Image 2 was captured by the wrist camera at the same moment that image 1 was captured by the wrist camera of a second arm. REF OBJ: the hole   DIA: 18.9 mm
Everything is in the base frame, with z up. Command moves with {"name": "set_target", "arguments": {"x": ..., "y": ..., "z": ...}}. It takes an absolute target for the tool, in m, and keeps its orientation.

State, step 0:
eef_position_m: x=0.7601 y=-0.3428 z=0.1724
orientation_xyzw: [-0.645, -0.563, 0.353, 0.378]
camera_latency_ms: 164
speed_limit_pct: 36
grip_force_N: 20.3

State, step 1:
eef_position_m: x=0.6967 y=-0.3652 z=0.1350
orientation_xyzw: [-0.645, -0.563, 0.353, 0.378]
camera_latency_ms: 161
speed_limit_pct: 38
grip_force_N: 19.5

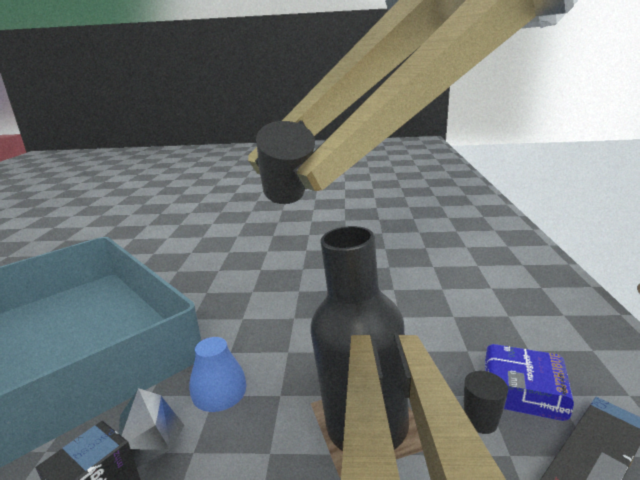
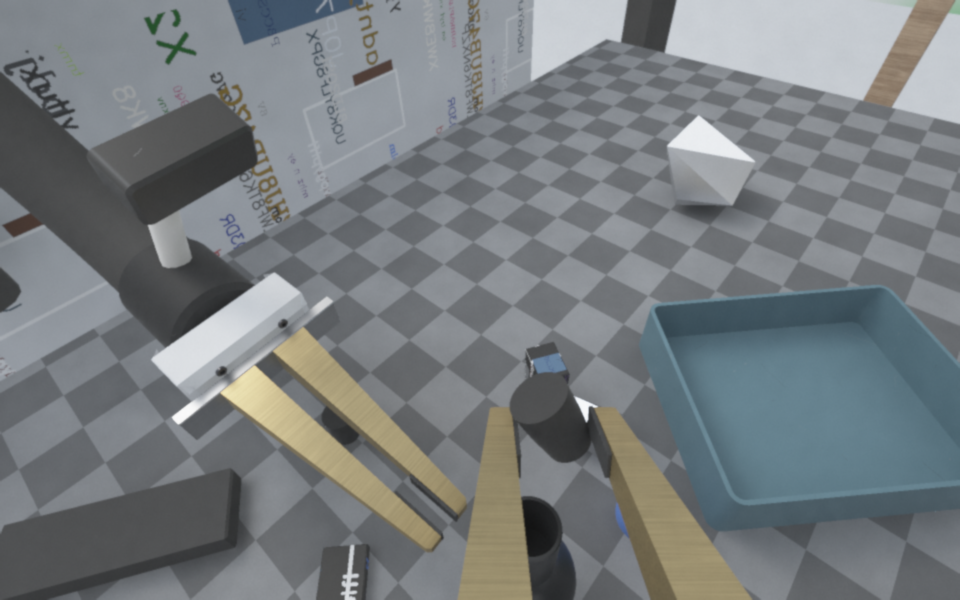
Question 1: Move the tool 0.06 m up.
{"name": "set_target", "arguments": {"x": 0.6967, "y": -0.3652, "z": 0.1950}}
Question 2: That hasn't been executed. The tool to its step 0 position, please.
{"name": "set_target", "arguments": {"x": 0.7601, "y": -0.3428, "z": 0.1724}}
